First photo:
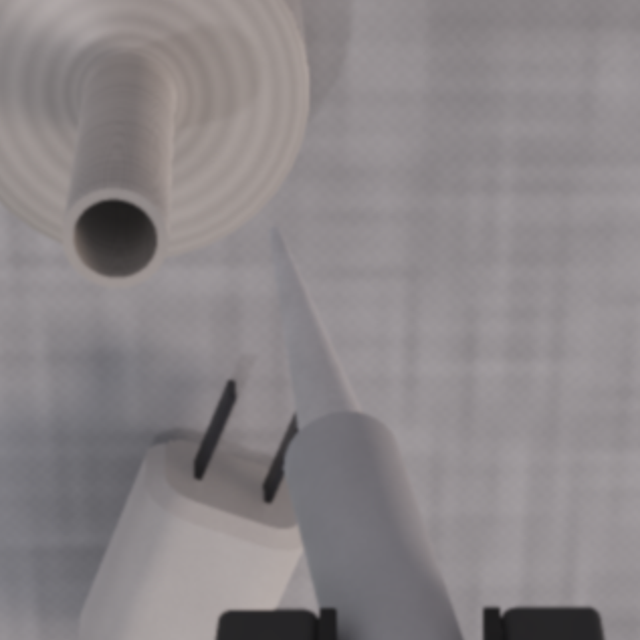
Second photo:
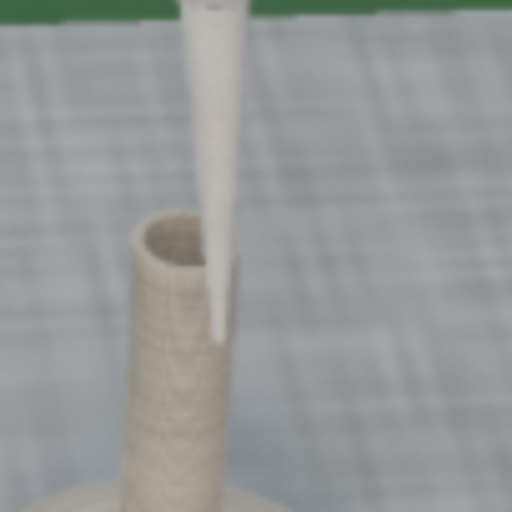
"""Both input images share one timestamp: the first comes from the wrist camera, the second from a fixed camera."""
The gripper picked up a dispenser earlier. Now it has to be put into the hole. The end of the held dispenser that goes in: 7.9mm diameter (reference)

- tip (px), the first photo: [275, 232]
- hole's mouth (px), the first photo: [115, 238]
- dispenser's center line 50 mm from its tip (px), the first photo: [336, 442]
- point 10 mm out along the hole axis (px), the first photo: [112, 270]
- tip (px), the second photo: [219, 339]
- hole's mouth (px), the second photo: [186, 240]
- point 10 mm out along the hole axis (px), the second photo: [190, 170]
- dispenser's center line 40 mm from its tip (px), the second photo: [215, 71]
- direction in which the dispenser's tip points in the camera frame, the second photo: [-0.02, 0.59, 0.80]
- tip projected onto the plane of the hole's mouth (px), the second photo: [219, 340]
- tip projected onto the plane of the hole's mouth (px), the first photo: [275, 232]
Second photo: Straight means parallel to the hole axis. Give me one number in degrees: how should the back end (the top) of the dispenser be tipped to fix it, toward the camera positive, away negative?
-6.8°
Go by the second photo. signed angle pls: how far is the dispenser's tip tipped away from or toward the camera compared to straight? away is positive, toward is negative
+6.8°
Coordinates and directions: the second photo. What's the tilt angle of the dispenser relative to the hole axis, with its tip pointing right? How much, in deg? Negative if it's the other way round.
3.4
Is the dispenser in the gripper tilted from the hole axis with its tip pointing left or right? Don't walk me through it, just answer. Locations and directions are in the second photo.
right
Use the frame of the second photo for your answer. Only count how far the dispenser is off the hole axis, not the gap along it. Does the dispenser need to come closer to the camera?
No.
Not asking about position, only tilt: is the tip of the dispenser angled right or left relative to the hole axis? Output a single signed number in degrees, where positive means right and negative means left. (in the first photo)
-6.2
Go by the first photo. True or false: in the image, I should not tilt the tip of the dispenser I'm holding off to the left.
True
